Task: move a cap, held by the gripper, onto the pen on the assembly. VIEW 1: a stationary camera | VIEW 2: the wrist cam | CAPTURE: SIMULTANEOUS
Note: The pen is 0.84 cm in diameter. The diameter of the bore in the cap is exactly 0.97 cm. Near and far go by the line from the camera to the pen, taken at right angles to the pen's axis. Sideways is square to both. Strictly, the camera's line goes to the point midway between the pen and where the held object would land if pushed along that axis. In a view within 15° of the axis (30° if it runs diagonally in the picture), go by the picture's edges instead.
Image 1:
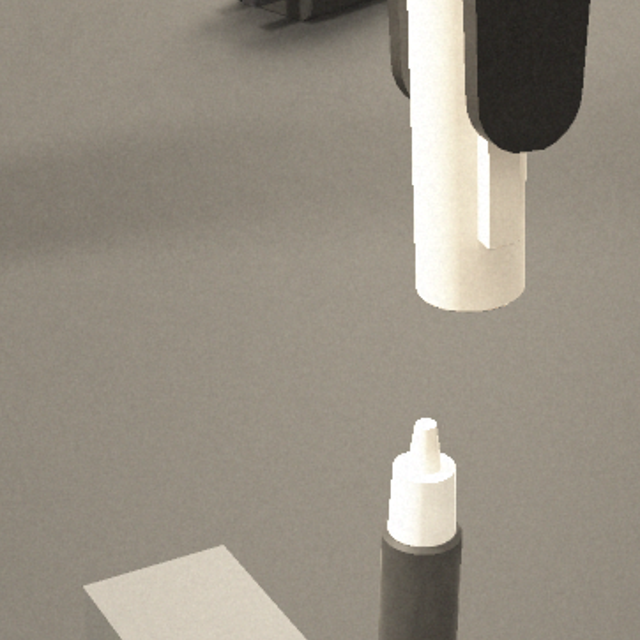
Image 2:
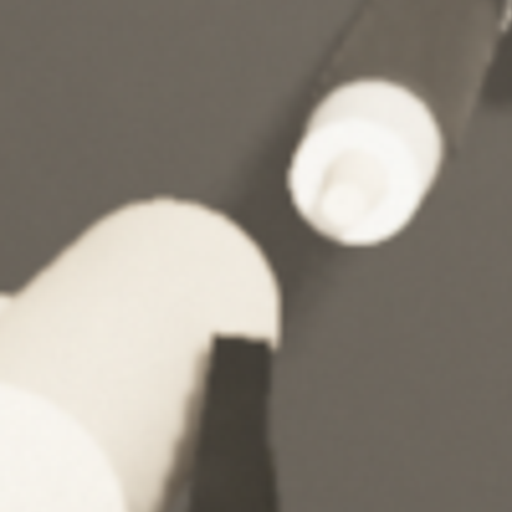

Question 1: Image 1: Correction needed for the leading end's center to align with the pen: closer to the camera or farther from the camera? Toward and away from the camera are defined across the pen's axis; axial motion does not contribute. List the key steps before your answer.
Image 1: leading end at (470, 287), pen at (426, 423)
Image 2: leading end at (168, 311), pen at (344, 205)
Let g be the gap along the axis, d the offset away from image 1's camera, and s the offset to the right in image 1
s ≈ 4.4 mm
In image 1 it looks 15.5 mm out along the axis: 0.86 g + 0.51 d - 0.01 s = 15.5
In image 2 it looks -6.0 mm across the axis (right is positive): 0.99 d - 0.11 s = -6.0
Solving: g = 21.4 mm, d = -5.6 mm
Answer: Farther
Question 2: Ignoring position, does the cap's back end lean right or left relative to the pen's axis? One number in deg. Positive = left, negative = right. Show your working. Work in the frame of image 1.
Leading end at (470, 287)
10 mm back along its center line: (469, 207)
If it were straight, that would be at (474, 205)
The difference has a component of 5.2 px left
At about 9.28 px/mm, that's 5.2 / 9.28 = 0.6 mm
Its back end leans asin(0.6 / 10) = 3° that way, so its leading end points right
Answer: 3
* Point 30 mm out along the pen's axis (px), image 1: (435, 195)
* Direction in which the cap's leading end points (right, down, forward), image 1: [0.10, 0.84, 0.54]
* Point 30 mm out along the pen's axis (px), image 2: (275, 346)
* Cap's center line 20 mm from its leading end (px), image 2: (94, 396)
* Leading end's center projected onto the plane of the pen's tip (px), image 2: (228, 215)
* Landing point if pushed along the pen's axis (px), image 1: (462, 449)
